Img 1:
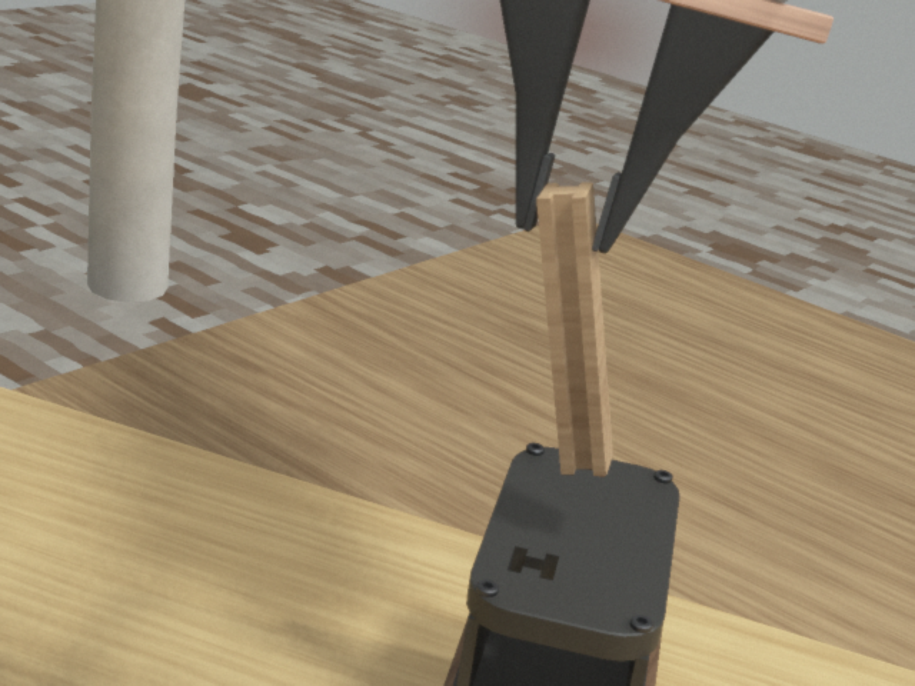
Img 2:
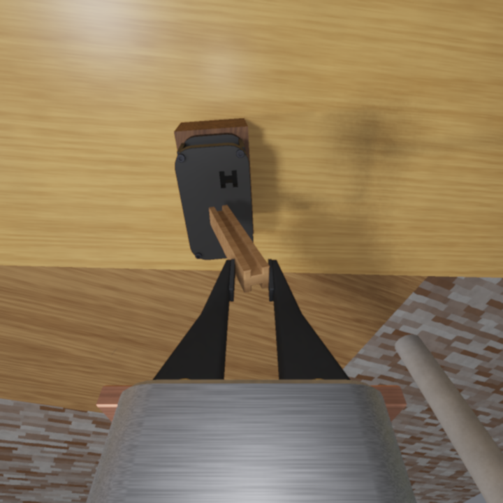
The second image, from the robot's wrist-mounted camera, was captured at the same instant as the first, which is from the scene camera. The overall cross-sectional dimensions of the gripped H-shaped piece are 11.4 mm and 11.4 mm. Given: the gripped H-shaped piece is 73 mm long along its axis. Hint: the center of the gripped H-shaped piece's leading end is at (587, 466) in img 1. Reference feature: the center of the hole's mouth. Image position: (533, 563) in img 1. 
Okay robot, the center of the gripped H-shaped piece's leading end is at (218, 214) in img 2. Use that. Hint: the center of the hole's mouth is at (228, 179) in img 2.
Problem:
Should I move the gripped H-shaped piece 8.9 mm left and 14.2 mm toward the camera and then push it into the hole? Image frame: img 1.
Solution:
Not yet. Swing the gripped H-shaped piece's back end 14° right, pivoting on its tip. Turn it 3° counterclockwise, as seen from its back end. Then make that move, and push it straight in.

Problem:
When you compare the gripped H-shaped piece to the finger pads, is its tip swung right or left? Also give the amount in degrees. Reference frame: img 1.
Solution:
Right, 18°

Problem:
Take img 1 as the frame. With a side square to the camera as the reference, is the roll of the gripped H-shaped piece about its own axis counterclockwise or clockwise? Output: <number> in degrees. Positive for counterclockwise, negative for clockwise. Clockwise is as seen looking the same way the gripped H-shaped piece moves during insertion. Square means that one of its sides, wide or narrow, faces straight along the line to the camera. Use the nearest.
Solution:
-12

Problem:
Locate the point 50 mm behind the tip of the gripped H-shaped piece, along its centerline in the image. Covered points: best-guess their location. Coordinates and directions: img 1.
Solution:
(572, 281)

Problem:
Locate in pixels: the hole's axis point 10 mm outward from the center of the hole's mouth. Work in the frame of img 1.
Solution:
(539, 529)

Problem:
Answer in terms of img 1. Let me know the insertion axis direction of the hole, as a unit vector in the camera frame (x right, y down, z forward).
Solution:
[-0.13, 0.90, 0.41]

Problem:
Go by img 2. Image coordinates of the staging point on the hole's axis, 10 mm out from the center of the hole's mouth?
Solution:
(229, 184)

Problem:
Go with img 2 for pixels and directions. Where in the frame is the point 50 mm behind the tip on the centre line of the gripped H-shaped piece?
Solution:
(241, 253)

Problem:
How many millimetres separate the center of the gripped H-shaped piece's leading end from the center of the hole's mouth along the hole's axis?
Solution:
22.5 mm

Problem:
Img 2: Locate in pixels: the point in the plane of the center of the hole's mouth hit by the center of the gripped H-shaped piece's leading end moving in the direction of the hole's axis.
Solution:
(218, 200)

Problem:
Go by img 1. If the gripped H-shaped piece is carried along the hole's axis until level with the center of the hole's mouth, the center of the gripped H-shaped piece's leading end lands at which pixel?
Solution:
(573, 540)
